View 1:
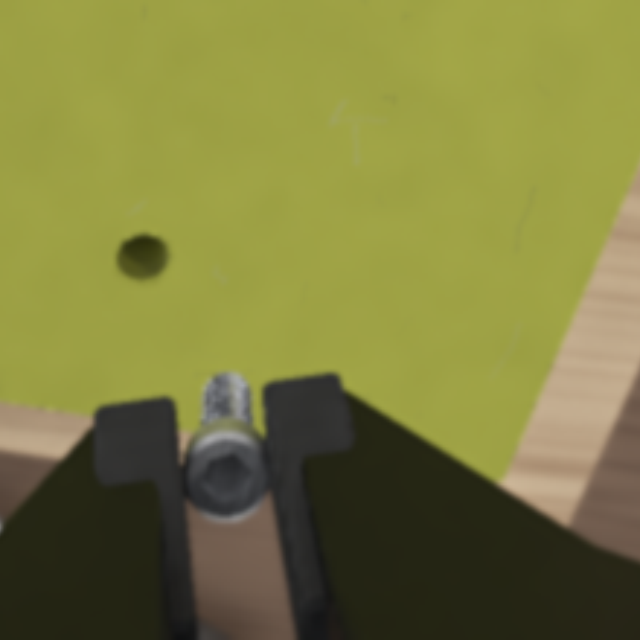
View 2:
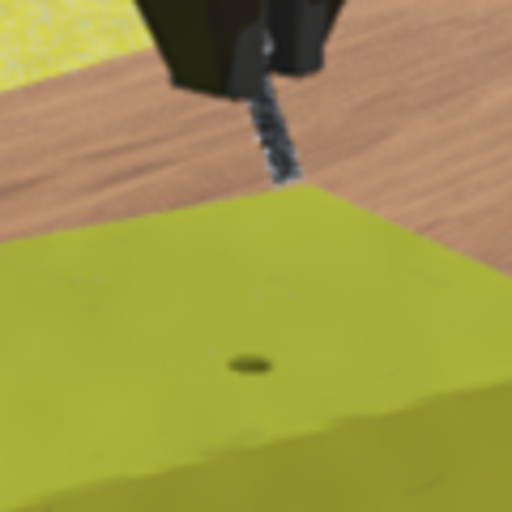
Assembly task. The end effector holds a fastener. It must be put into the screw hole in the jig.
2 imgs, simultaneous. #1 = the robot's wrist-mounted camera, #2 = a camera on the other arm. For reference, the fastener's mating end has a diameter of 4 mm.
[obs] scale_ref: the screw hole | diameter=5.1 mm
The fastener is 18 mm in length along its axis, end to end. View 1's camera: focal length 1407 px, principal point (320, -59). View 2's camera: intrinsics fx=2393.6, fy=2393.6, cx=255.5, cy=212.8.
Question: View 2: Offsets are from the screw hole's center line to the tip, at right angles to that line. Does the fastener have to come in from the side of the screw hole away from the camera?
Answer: Yes

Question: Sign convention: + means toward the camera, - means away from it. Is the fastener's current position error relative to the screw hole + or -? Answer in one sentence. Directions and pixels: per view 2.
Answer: The error is -.

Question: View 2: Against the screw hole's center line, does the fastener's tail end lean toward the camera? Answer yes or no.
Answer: no

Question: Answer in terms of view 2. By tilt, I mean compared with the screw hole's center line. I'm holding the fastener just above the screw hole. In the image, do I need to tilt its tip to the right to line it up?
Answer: No

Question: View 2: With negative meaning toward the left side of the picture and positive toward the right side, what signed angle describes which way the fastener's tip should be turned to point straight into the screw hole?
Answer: -19°
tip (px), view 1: (227, 395)
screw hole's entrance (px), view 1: (143, 260)
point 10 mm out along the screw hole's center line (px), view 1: (147, 323)
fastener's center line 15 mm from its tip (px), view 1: (226, 461)
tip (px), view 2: (288, 181)
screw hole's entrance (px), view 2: (252, 363)
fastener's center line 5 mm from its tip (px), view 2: (275, 140)
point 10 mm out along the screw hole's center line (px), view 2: (253, 282)
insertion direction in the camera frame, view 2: [-0.02, 0.95, 0.32]
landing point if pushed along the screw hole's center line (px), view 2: (285, 349)
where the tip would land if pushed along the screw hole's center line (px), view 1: (206, 256)

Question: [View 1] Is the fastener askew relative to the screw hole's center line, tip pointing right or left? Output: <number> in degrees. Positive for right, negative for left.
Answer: 4

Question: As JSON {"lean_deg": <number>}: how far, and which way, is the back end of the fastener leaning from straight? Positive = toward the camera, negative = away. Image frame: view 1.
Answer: {"lean_deg": 21}
